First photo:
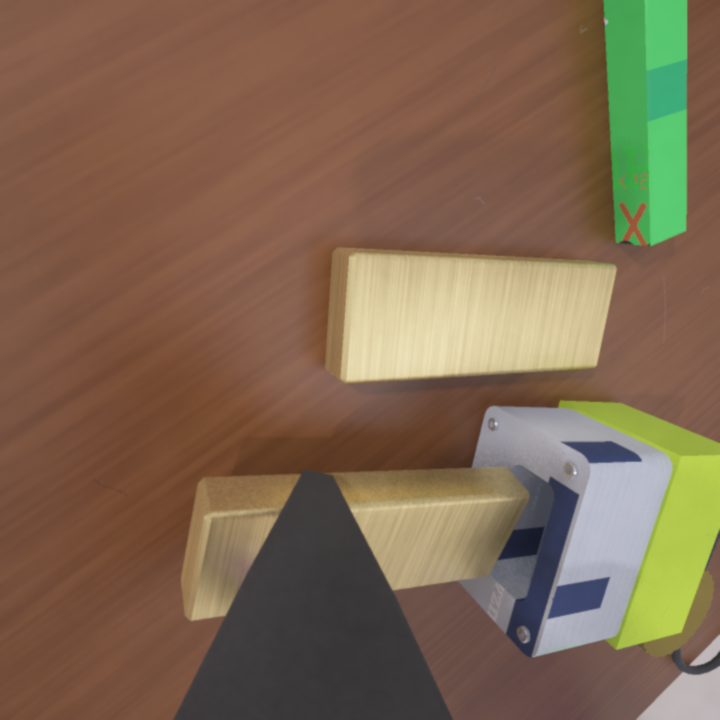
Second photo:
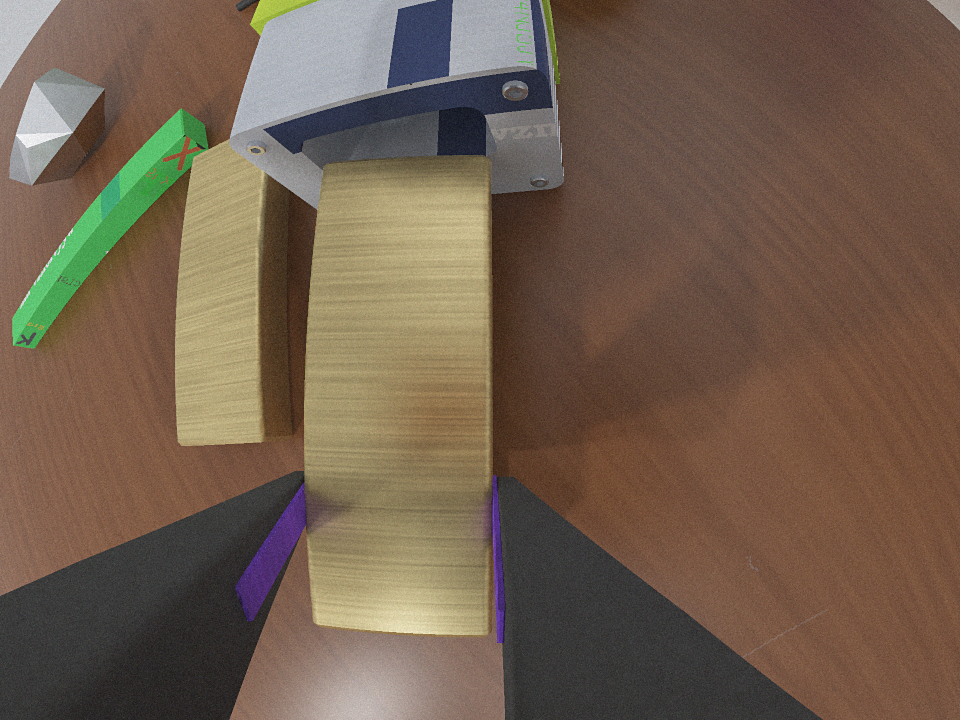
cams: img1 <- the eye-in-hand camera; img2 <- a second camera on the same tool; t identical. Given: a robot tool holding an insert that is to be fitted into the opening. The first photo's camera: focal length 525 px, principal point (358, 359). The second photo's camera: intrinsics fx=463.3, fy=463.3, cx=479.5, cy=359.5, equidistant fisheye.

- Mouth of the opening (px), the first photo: (518, 532)
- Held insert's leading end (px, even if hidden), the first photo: (498, 521)
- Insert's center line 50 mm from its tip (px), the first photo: (350, 535)
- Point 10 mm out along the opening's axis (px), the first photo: (492, 535)
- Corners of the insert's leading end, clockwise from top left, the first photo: (507, 469), (530, 495), (489, 572), (470, 544)
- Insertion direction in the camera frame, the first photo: [0.89, 0.06, 0.44]
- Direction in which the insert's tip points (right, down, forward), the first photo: [0.89, 0.06, 0.44]
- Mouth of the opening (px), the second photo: (396, 146)
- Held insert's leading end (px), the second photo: (408, 170)
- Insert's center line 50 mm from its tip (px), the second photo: (400, 418)
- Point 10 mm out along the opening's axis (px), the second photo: (392, 190)
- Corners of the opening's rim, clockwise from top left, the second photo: (292, 144), (480, 103), (500, 155), (335, 181)
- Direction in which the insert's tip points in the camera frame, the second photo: [0.00, -0.99, 0.11]
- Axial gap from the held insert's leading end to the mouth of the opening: 2.2 mm
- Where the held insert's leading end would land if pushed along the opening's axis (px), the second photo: (409, 161)
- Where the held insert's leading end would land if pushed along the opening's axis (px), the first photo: (504, 521)
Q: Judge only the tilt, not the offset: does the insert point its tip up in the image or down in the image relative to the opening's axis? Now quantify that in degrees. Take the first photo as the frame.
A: 0°
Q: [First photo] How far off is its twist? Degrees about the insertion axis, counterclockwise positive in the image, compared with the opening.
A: -13
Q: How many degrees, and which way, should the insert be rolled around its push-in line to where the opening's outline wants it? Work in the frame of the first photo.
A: 13° counterclockwise.
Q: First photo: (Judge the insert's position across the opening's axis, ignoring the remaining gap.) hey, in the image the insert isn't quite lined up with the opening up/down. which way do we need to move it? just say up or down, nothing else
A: down
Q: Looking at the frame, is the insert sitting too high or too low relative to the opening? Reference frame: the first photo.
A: Too high
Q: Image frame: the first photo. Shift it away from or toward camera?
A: Toward
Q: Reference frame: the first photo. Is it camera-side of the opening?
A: No.
